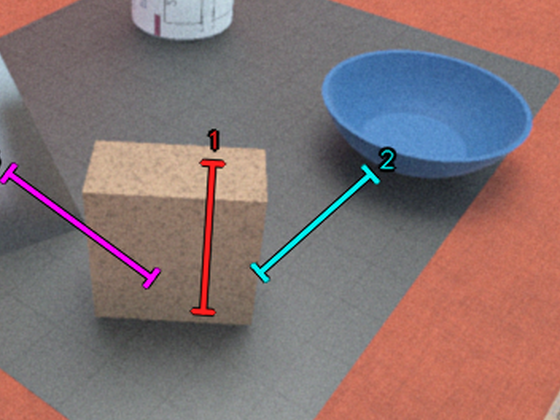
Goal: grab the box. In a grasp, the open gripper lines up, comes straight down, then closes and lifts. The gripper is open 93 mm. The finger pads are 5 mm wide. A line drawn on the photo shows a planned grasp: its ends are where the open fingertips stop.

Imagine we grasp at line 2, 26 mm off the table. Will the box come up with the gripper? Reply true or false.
false
